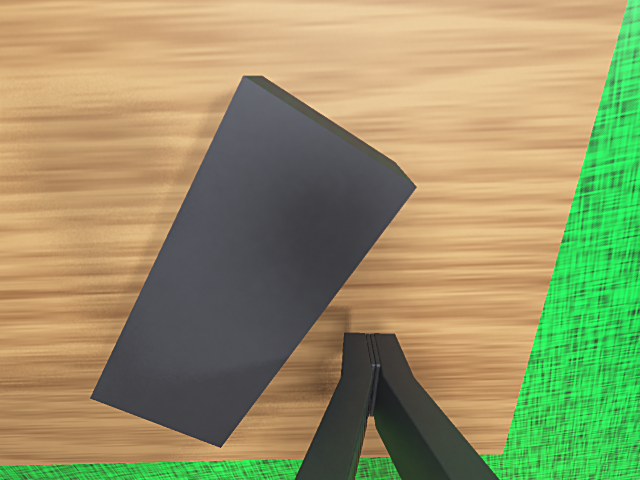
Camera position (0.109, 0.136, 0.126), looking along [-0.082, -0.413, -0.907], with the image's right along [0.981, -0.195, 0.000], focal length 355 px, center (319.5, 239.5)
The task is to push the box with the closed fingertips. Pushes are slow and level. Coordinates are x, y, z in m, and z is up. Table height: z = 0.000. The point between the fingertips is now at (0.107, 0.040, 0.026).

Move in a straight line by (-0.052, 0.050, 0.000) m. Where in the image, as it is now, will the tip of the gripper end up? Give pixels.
(183, 264)

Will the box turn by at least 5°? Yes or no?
Yes
